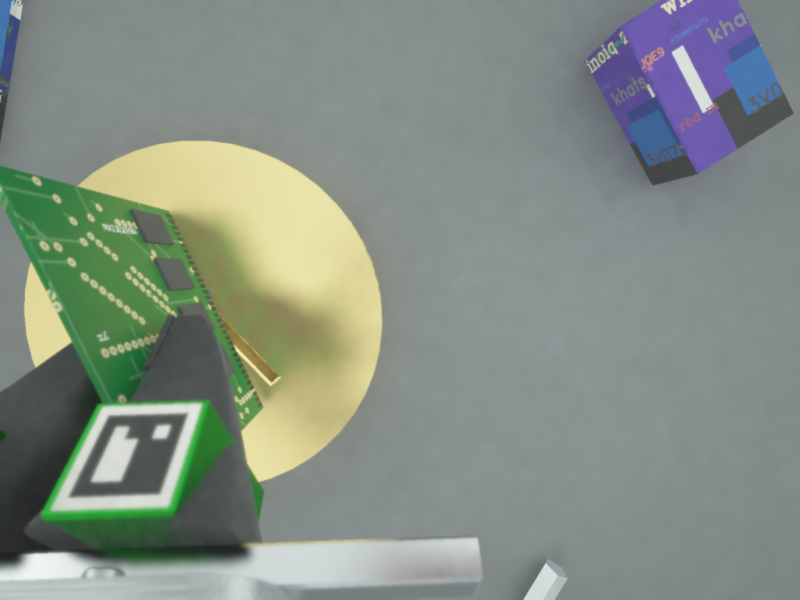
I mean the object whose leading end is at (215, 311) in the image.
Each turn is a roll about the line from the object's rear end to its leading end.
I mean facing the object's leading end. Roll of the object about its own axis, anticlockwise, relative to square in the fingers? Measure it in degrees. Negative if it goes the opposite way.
-23
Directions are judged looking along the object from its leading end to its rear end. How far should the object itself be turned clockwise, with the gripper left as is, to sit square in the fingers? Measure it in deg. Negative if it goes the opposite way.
-23
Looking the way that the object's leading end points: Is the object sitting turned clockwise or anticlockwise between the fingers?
anticlockwise
